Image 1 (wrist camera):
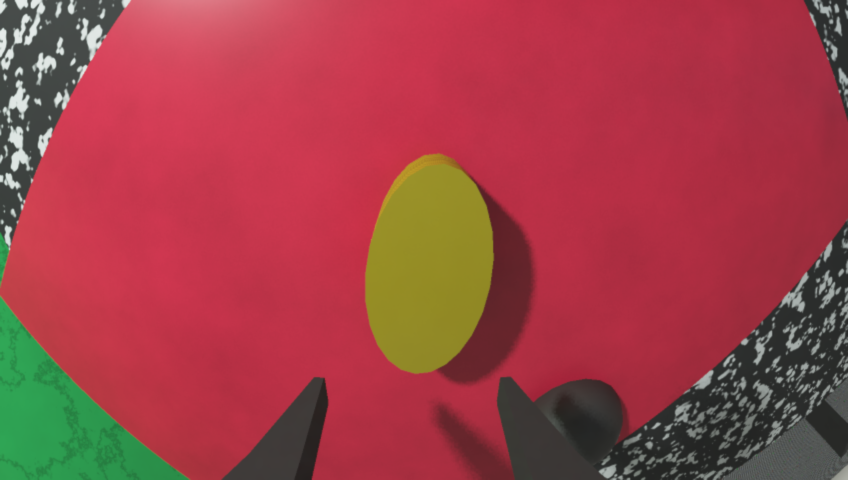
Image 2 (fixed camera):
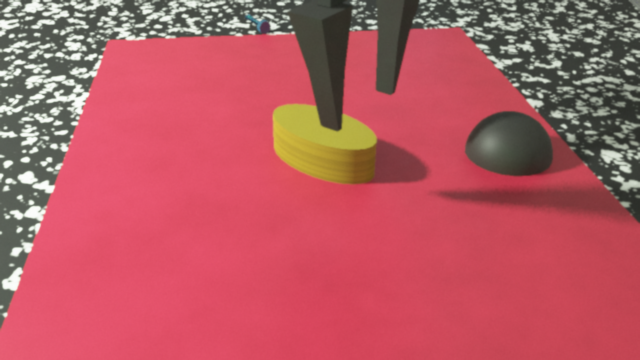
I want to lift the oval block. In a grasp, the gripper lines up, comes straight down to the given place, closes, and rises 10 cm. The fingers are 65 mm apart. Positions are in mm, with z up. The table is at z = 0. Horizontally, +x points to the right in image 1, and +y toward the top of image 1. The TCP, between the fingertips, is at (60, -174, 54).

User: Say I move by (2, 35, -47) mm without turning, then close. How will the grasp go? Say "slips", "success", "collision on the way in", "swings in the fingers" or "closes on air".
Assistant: success
